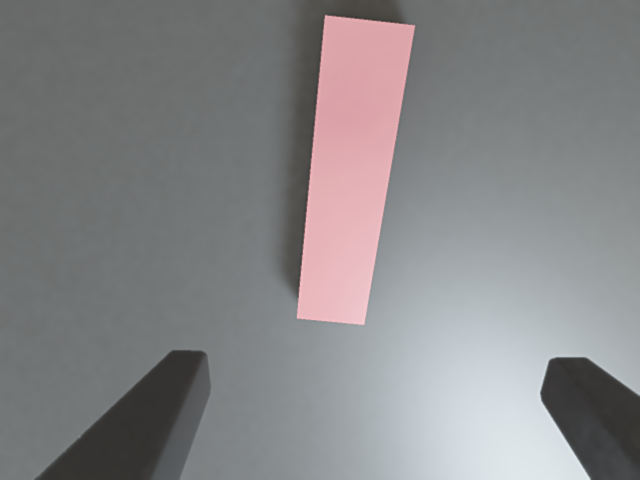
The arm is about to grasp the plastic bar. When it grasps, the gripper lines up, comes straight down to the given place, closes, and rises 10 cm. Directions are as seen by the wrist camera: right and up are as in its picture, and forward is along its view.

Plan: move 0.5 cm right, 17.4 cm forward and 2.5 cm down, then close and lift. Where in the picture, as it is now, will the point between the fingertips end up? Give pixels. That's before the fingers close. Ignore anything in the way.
(346, 322)

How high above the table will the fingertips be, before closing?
0.7 cm

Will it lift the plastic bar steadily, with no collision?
No
